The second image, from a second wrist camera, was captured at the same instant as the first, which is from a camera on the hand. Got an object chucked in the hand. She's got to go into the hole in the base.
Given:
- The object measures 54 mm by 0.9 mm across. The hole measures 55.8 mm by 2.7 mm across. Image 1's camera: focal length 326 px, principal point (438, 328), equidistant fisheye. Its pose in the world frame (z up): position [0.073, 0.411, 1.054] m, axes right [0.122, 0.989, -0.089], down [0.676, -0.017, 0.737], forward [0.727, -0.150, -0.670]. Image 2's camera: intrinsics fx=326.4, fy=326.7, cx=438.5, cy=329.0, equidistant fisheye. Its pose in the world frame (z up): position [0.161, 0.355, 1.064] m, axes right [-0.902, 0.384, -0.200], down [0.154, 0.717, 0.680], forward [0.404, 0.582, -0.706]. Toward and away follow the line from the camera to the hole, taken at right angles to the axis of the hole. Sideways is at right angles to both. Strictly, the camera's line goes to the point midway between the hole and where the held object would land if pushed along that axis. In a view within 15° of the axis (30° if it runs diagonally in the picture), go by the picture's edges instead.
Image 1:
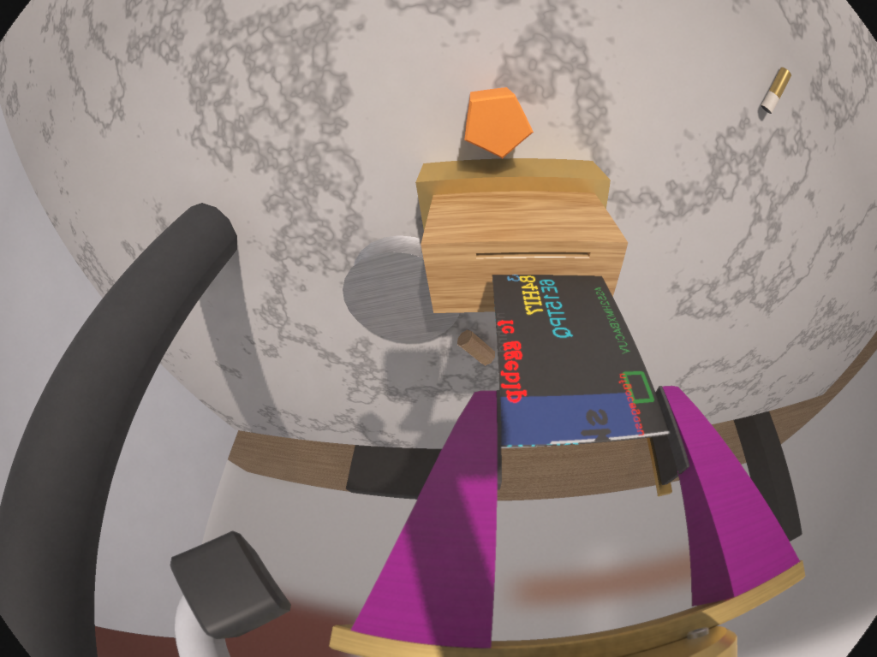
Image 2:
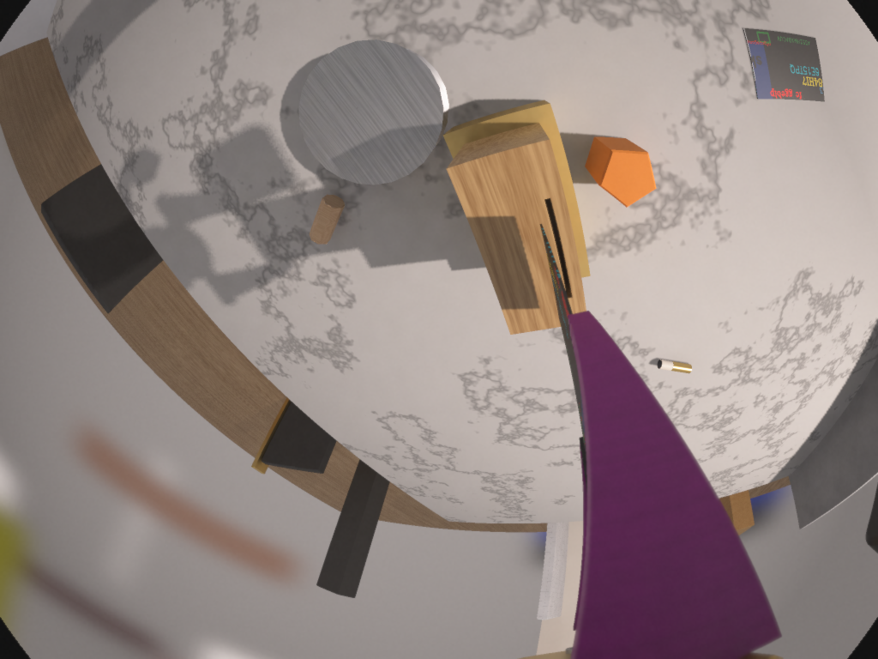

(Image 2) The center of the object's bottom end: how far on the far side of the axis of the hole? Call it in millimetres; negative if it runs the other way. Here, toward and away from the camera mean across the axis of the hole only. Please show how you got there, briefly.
Image 2: tip at (551, 274), hole at (560, 252)
Image 1: tip at (548, 275), hole at (534, 254)
Let g be the gap along the axis, d the offset away from image 2's camera, and s the offset to the right in image 2
s ≈ -5.9 mm
In image 2 it looks 9.6 mm out along the axis: 0.5 g + 0.86 d + 0.03 s = 9.6
In image 1 it looks 4.5 mm across the axis (right is positive): 0.95 d + 0.3 s = 4.5
Solving: g = 8.2 mm, d = 6.6 mm
=> 6.6
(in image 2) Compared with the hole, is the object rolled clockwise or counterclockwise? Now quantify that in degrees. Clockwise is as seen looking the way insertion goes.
Clockwise, 2 degrees
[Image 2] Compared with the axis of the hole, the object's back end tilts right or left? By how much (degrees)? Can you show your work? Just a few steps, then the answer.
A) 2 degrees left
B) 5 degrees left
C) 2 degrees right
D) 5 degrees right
Tip at (551, 274)
50 mm back along its center line: (572, 352)
If it were straight, that would be at (560, 353)
The difference has a component of 12.7 px right
At about 2.76 px/mm, that's 12.7 / 2.76 = 4.6 mm
Its back end leans asin(4.6 / 50) = 5° that way, so its tip points left
=> D
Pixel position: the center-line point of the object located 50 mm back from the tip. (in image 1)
(572, 352)
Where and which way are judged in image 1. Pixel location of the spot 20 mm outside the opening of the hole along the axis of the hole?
(540, 281)
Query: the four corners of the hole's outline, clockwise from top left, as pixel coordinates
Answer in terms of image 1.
(476, 253), (590, 252), (589, 257), (476, 258)
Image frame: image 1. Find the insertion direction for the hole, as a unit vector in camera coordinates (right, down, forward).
[0.09, -0.74, 0.67]
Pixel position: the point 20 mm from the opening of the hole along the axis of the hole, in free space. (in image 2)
(565, 275)
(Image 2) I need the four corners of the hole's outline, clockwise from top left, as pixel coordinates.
(544, 199), (550, 198), (572, 297), (567, 298)
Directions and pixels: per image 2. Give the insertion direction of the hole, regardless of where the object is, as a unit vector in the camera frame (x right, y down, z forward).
[0.20, -0.68, 0.71]
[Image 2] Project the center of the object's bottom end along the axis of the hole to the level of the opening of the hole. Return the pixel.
(550, 265)
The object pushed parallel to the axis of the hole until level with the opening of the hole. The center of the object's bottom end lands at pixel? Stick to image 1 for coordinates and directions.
(546, 265)
